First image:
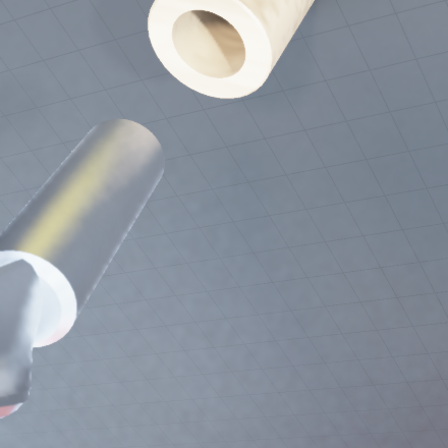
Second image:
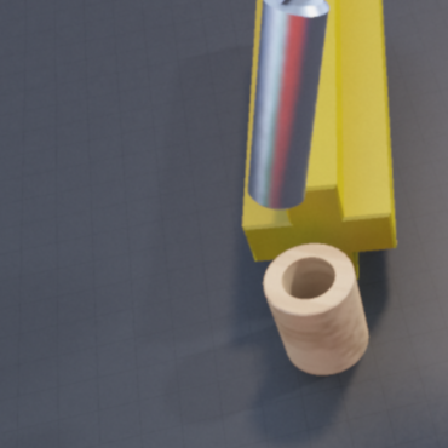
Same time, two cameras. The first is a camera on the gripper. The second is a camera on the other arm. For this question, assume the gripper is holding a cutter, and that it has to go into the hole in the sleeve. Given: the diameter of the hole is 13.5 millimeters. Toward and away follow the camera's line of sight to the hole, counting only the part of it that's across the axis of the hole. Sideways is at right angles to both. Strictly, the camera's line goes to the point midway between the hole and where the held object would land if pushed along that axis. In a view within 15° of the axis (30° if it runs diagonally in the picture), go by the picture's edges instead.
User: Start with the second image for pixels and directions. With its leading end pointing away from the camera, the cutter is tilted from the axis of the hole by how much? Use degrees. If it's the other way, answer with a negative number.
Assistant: -10

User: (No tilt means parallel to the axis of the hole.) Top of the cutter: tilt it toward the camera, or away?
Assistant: Toward
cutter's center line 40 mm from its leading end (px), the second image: (294, 22)
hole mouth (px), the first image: (208, 44)
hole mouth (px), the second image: (308, 277)
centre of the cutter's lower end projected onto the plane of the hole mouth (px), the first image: (202, 49)

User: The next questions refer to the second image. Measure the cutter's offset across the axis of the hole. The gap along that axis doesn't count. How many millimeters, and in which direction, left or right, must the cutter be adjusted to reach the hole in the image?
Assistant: 1.8 mm, right

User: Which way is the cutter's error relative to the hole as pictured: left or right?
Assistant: Left
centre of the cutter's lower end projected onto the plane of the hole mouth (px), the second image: (302, 280)
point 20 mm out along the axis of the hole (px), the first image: (160, 111)
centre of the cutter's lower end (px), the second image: (275, 197)
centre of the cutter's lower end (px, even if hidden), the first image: (125, 154)

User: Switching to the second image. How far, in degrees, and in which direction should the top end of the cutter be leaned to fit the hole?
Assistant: 19° to the left

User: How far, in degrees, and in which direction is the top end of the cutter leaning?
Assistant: 19° to the right
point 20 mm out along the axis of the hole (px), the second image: (292, 224)
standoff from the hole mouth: 30.1 mm
